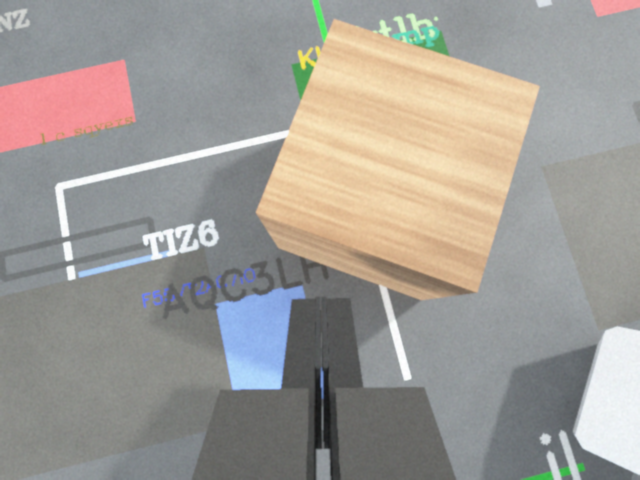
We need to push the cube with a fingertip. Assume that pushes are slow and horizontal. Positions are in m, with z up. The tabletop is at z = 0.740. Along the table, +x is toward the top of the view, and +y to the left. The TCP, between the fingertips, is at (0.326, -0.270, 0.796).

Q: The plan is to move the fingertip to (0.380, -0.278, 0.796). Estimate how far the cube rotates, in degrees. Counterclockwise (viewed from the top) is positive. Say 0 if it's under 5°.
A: -24

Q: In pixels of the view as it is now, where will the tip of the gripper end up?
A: (346, 152)

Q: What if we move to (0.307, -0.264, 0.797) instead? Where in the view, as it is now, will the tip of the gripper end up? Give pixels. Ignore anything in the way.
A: (299, 401)

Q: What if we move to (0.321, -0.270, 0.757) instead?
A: (321, 343)
